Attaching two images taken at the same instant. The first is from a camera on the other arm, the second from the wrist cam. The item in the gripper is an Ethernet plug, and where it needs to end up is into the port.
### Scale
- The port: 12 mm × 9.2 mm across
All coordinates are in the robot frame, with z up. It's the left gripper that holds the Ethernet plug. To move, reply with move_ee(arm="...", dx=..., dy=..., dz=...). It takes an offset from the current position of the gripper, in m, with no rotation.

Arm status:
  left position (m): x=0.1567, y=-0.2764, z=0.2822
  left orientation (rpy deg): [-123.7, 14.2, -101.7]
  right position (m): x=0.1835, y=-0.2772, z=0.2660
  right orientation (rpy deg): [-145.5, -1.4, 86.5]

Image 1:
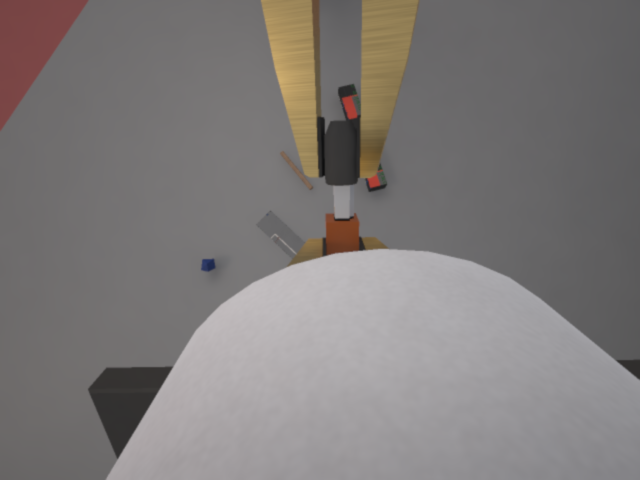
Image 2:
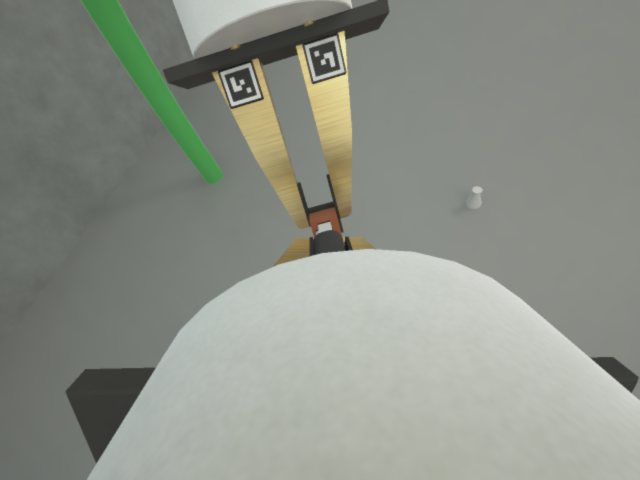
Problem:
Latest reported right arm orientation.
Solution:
[-145.5, -1.4, 86.5]
